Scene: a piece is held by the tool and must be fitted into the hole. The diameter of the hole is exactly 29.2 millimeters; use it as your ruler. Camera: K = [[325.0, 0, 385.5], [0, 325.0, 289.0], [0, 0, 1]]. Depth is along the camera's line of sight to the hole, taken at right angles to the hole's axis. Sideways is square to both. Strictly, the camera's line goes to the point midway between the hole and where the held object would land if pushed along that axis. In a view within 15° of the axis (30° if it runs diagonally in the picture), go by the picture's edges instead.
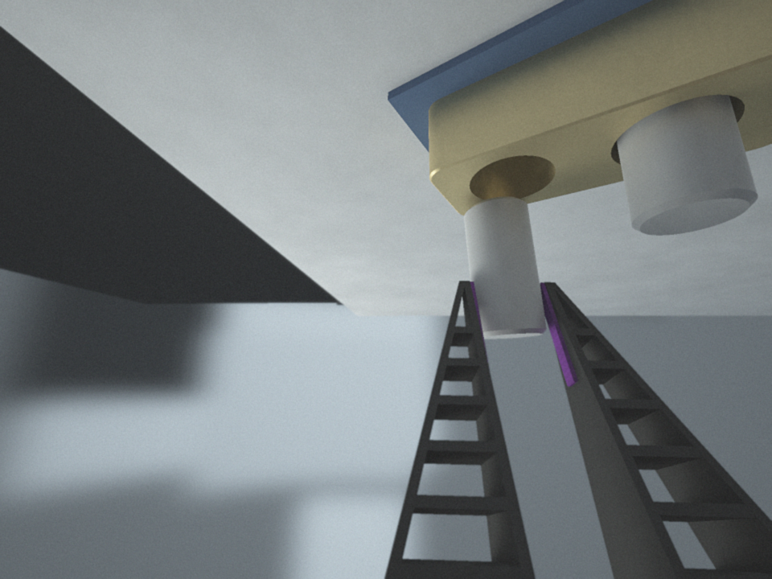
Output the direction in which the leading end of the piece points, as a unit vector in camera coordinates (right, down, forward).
[-0.04, -0.97, 0.23]
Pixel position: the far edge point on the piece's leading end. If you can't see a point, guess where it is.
[495, 220]
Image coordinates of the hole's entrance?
[510, 181]
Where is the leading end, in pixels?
[494, 209]
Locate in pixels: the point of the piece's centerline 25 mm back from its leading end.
[501, 267]
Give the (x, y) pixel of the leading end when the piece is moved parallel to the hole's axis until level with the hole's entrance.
[494, 204]
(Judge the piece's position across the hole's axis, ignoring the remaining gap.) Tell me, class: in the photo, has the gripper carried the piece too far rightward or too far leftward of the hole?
It has carried it too far leftward.
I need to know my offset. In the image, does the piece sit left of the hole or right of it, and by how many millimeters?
Left of it, 6.6 mm
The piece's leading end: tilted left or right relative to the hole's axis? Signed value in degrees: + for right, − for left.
-2.9
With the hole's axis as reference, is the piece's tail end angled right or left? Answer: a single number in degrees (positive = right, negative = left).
2.9
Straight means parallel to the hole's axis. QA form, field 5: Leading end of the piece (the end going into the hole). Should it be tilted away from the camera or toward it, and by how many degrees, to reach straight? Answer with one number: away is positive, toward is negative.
2.3°
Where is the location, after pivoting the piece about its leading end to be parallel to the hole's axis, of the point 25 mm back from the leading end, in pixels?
[498, 267]
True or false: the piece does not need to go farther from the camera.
True
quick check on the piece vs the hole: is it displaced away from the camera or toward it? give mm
away from the camera, 16.0 mm
